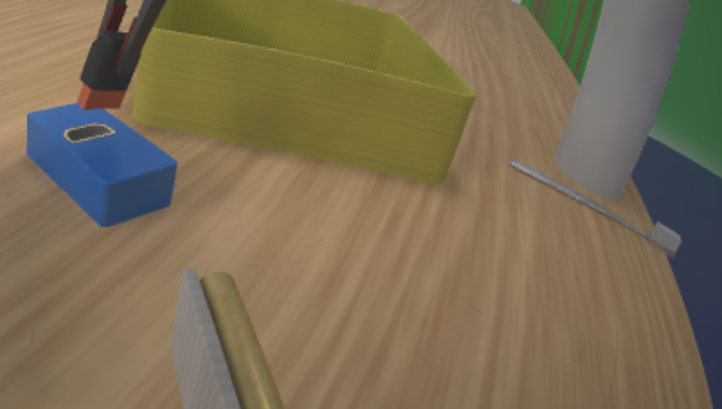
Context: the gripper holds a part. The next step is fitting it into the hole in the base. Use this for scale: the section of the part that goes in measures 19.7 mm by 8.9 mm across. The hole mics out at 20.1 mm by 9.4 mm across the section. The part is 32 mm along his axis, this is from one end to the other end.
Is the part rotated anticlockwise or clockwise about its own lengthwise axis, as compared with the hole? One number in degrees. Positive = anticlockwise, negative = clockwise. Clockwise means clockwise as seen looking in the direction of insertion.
3
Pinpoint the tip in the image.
(96, 103)
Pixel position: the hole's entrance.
(87, 132)
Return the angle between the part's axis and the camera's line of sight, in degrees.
66°
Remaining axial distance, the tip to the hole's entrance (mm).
12.8 mm
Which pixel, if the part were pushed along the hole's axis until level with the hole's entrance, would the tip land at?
(94, 130)
